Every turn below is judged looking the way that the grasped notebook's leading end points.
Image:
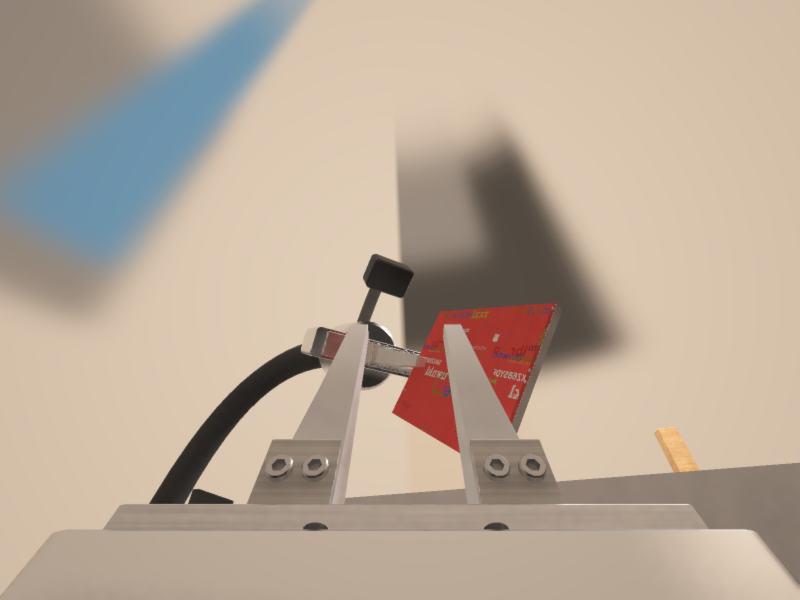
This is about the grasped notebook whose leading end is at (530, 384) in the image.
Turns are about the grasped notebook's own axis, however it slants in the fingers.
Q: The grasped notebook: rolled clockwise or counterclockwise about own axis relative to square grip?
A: counterclockwise
